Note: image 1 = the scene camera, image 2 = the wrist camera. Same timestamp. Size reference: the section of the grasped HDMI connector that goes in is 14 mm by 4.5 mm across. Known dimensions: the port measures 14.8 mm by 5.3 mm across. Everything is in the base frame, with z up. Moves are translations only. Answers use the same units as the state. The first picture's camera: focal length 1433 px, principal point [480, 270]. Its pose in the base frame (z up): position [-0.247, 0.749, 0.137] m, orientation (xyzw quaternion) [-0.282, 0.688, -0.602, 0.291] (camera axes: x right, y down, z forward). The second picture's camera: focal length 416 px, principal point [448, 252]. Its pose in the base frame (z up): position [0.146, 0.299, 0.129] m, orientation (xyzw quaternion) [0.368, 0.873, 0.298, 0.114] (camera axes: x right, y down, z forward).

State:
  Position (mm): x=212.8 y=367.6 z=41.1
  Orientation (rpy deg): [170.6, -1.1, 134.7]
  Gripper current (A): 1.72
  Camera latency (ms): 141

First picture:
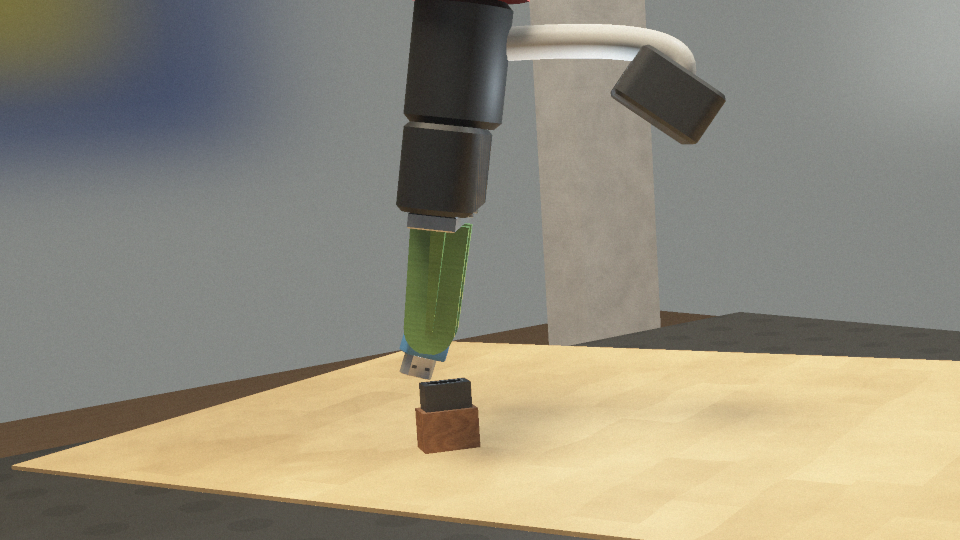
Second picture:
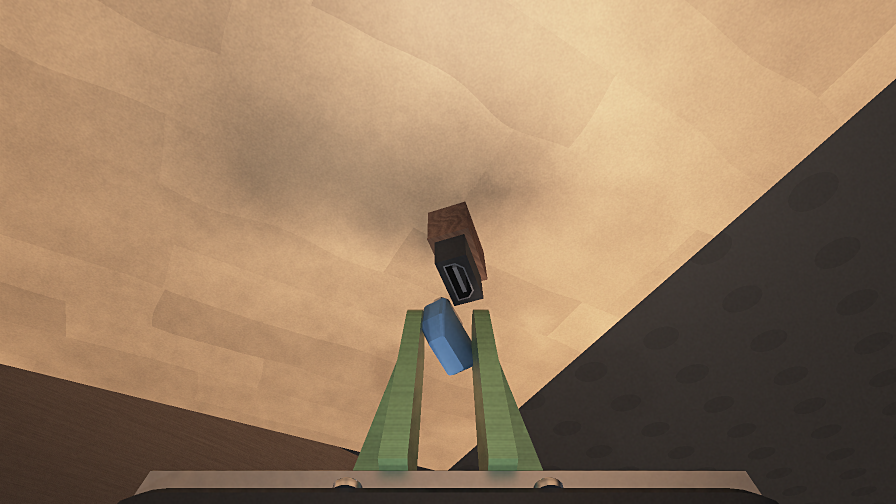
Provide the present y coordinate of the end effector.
367.6

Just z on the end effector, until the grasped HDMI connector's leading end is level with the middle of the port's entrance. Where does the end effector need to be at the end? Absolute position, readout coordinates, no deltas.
x=212.8 y=367.6 z=38.8

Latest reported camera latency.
141 ms
